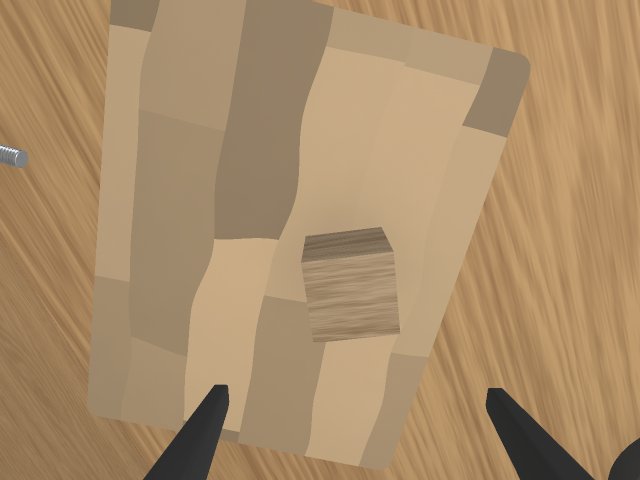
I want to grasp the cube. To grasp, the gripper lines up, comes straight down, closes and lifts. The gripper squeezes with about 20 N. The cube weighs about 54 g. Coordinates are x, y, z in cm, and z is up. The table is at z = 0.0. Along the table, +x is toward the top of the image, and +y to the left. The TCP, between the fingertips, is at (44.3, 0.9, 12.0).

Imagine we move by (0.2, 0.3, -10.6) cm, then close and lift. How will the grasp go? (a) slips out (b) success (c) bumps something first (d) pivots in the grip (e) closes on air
b
